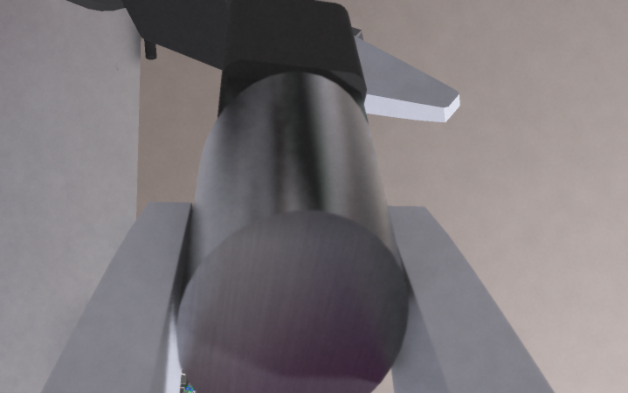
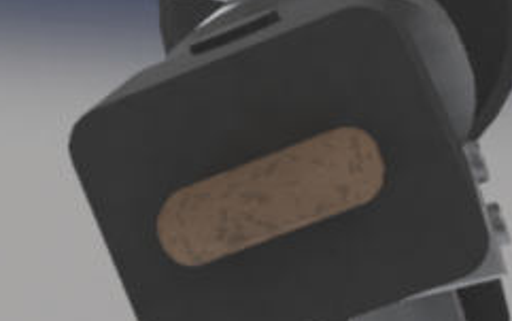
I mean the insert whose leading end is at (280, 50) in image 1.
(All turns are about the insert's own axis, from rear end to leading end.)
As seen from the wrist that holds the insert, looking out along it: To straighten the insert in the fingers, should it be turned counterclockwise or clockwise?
Counterclockwise
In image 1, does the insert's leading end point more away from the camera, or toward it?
Away
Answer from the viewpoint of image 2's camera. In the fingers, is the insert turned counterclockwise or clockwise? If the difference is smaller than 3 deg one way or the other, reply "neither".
Counterclockwise
